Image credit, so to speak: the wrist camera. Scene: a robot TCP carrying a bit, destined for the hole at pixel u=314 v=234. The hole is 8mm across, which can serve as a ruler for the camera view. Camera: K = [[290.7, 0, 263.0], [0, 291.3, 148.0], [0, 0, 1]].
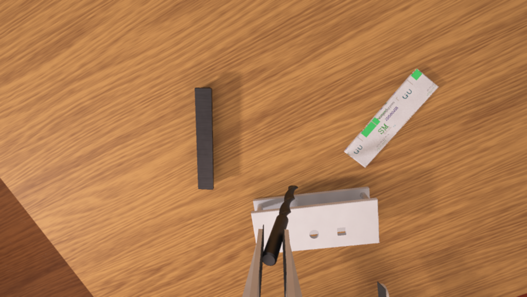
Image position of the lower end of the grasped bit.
(293, 187)
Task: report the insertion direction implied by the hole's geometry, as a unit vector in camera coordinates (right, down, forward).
[0.04, -0.27, 0.96]
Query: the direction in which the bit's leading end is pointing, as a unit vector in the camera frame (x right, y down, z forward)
[0.23, -0.28, 0.93]
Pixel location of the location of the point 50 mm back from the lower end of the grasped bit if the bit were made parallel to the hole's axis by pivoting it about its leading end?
(297, 221)
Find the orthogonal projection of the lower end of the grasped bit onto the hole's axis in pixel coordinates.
(314, 236)
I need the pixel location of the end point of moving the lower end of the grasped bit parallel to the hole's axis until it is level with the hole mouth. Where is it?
(292, 185)
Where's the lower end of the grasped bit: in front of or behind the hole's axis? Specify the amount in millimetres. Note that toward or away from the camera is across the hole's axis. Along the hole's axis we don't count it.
In front, 44 mm
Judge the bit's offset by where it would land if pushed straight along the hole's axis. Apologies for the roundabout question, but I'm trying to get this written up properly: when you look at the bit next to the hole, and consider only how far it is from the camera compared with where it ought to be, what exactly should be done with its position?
Move it farther from the camera
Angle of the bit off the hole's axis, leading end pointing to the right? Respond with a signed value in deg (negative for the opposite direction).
11
